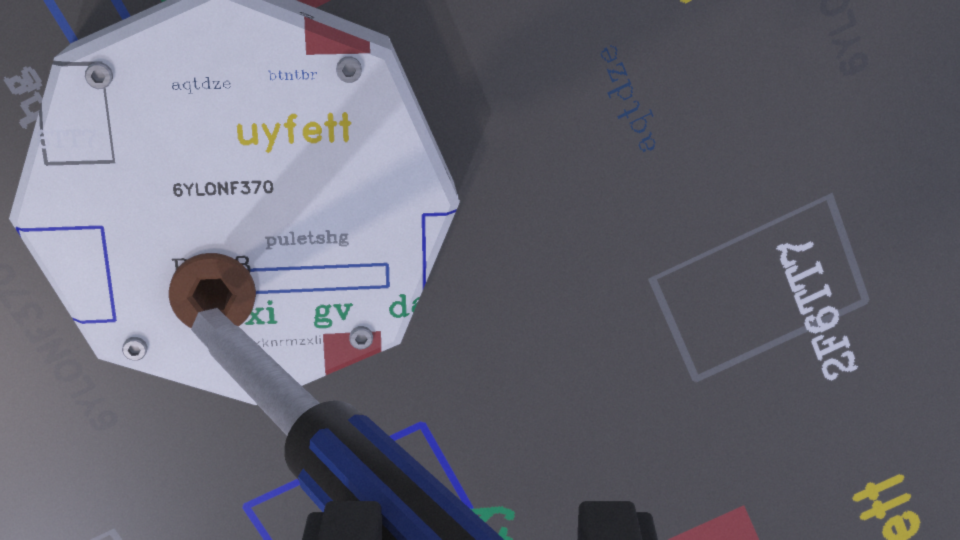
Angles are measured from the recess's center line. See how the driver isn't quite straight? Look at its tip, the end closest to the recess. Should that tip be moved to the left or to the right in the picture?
Right
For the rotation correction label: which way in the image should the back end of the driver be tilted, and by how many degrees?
Left, 24.4°
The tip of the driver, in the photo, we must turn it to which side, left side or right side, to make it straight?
right
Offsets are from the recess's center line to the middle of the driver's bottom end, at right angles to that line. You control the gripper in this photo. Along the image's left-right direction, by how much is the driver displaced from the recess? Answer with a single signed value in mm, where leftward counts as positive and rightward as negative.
-1 mm
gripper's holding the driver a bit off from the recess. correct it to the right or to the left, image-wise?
to the left
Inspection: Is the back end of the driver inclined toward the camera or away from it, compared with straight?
The back end is inclined 9.6° toward the camera.
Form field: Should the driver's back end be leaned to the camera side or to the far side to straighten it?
The back end should be leaned 9.6° to the far side.
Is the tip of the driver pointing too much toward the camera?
No
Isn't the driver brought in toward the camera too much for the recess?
No
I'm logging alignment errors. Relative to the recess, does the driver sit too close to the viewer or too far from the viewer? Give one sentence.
It sits too far from the viewer.
